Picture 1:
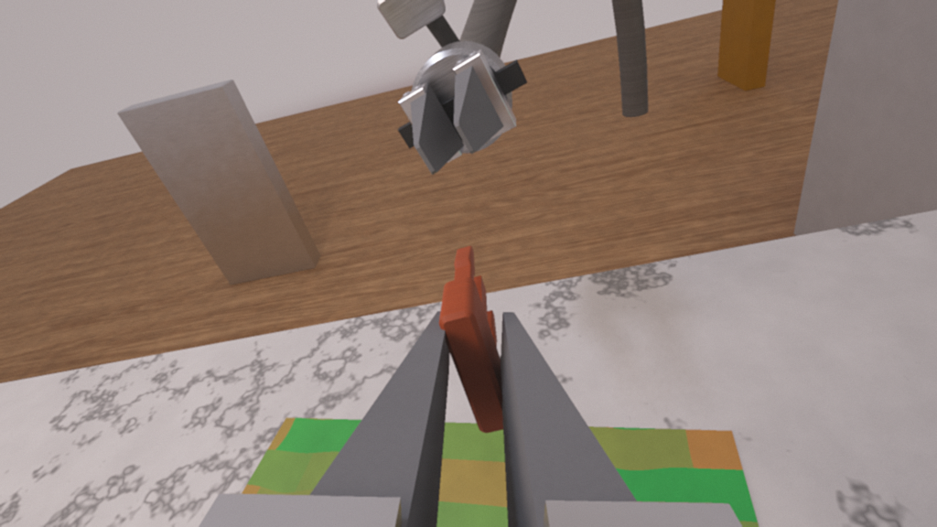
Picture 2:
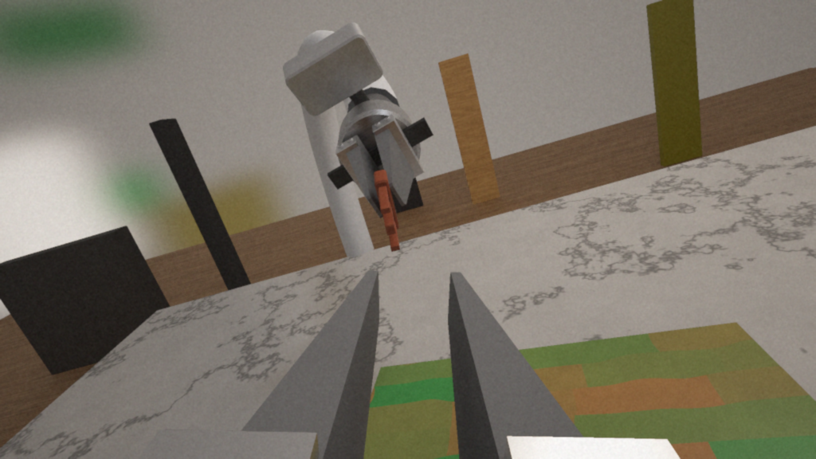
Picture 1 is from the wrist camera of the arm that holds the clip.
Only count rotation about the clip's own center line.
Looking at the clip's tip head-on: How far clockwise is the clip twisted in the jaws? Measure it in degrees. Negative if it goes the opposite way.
17
